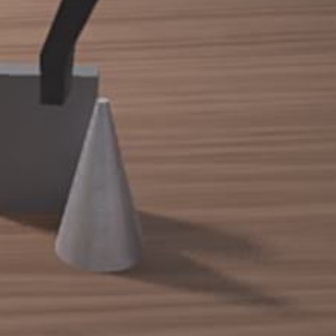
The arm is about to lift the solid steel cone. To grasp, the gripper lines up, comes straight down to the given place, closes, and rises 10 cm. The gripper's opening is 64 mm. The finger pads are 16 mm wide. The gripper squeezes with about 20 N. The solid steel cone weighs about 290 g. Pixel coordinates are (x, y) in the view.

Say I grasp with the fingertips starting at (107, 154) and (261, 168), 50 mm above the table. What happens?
A finger hits the solid steel cone on the way in.
